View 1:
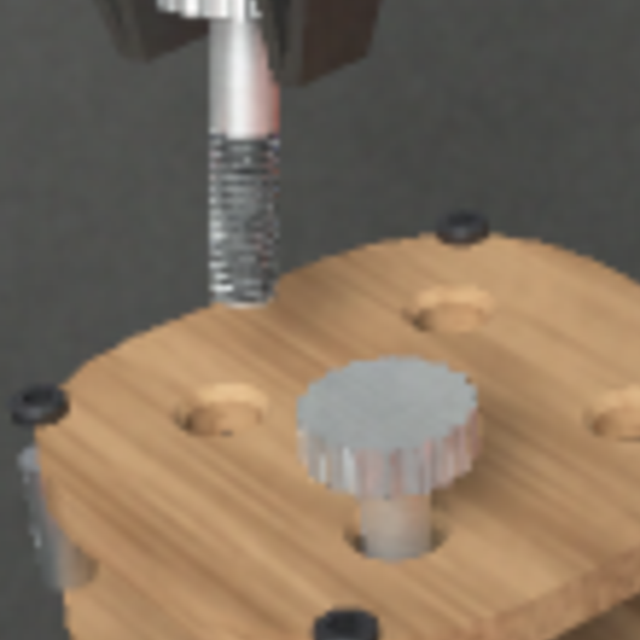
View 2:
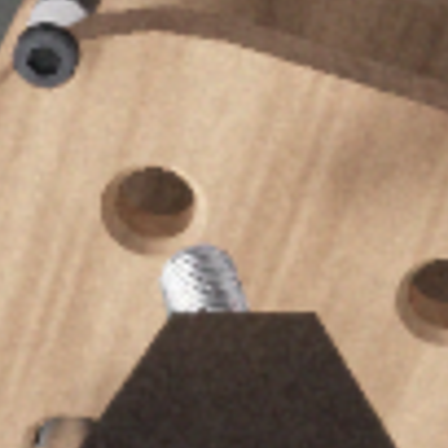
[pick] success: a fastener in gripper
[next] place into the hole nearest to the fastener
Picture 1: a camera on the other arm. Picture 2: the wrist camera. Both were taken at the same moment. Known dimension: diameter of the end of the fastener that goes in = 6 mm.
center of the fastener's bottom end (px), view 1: (243, 298)
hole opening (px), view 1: (222, 409)
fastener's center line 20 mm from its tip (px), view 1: (244, 69)
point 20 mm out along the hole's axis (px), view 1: (196, 205)
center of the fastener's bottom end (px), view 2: (198, 276)
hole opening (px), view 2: (154, 210)
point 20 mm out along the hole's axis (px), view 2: (113, 370)
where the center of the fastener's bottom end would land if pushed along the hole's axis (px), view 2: (211, 211)
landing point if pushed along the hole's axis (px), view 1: (254, 385)
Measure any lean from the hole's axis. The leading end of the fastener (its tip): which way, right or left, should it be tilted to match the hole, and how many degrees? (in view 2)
Right, 13.4°
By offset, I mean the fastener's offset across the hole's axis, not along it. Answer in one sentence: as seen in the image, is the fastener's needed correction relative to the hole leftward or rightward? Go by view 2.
Its needed correction is leftward.
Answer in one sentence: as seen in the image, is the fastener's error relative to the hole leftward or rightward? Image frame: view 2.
Its error is rightward.
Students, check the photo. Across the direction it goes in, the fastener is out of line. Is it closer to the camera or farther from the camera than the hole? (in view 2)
Closer
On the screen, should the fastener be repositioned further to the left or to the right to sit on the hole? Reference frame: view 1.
It should be repositioned further to the left.
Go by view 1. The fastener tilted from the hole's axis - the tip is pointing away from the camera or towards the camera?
towards
